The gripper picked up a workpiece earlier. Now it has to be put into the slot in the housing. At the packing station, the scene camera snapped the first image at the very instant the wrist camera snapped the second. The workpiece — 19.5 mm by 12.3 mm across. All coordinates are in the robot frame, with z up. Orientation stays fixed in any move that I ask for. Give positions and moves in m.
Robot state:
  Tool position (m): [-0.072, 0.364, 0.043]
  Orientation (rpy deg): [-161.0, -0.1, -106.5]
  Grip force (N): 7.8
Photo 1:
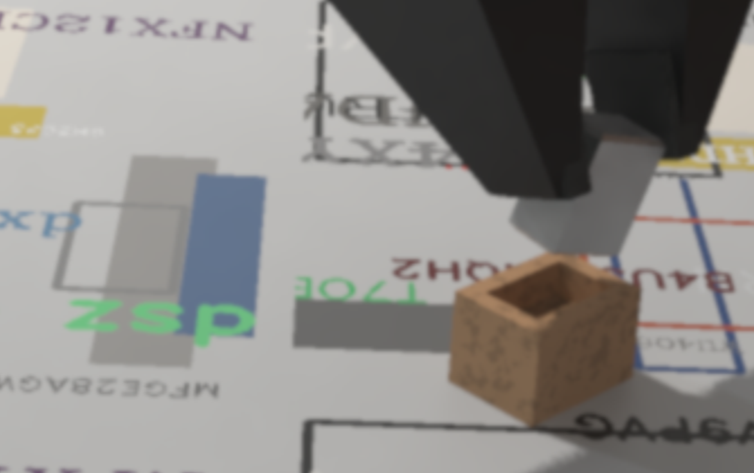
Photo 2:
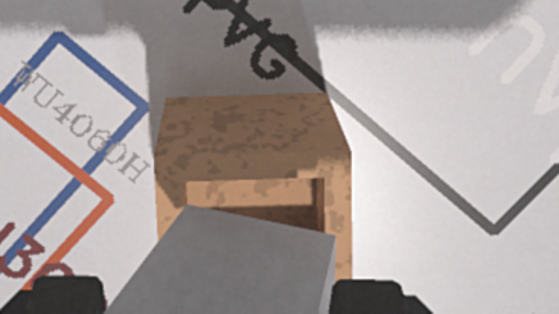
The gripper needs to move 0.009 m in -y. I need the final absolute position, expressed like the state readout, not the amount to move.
[-0.072, 0.355, 0.043]
